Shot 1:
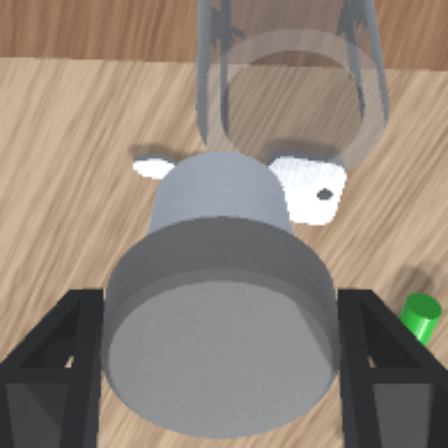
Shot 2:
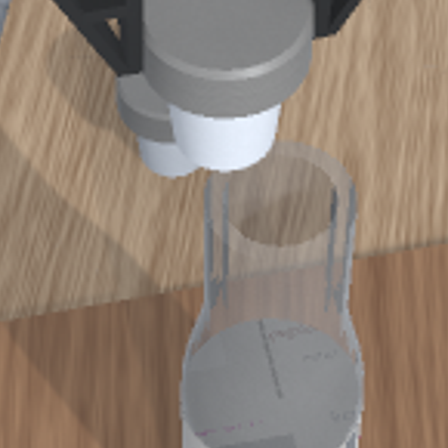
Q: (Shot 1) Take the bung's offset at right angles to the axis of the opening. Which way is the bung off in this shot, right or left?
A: It's off to the left.
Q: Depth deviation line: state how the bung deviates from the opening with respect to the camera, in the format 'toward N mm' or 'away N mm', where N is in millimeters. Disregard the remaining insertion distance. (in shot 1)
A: toward 1 mm
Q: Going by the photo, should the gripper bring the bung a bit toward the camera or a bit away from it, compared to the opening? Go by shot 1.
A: A bit away from the camera, 1 mm.
